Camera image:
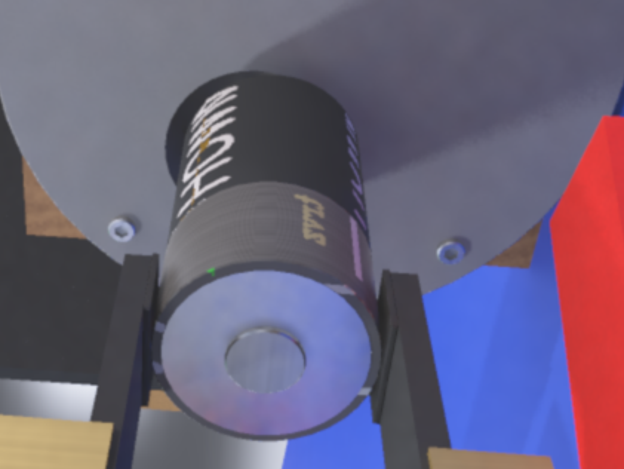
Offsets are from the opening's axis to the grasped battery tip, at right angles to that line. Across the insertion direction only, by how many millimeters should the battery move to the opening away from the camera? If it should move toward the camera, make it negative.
+2.9 mm

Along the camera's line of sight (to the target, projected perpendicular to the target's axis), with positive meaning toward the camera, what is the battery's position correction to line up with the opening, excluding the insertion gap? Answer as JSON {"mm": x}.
{"mm": -2.9}

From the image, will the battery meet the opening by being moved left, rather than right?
Yes

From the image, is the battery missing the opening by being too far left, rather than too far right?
No
